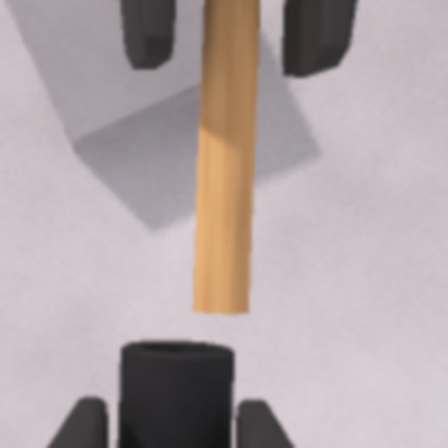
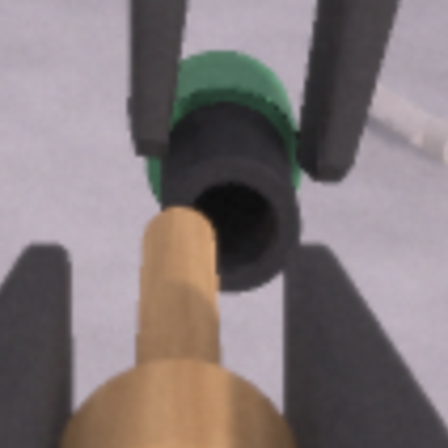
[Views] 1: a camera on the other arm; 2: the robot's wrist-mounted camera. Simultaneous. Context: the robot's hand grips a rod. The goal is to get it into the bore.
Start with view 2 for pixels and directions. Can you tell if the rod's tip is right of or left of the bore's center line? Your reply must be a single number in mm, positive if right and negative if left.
-4.5
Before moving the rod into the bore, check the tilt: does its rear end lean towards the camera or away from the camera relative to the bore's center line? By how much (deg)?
0°
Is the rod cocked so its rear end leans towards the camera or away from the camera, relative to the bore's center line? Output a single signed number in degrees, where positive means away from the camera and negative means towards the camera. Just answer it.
0
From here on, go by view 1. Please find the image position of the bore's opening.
[178, 347]
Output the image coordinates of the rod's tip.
[220, 311]
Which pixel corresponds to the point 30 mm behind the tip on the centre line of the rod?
[231, 31]
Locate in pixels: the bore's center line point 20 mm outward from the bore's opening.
[184, 159]
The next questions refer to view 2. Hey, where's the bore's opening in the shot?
[230, 226]
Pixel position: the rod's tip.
[178, 242]
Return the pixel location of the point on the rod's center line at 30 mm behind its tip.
[178, 387]
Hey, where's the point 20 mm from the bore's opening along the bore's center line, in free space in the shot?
[238, 311]
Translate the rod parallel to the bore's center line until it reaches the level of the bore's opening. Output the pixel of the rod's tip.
[178, 227]
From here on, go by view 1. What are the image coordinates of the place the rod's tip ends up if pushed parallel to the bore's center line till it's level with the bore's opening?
[219, 347]
